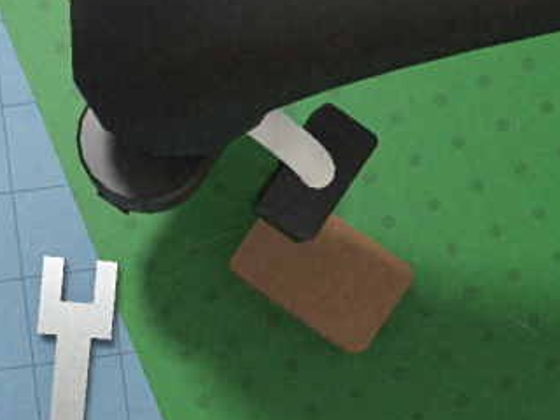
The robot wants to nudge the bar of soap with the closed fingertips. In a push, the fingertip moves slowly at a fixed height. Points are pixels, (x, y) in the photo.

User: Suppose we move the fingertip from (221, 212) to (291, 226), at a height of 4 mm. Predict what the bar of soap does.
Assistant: It slides, and turns clockwise by about 5° (seen from above).
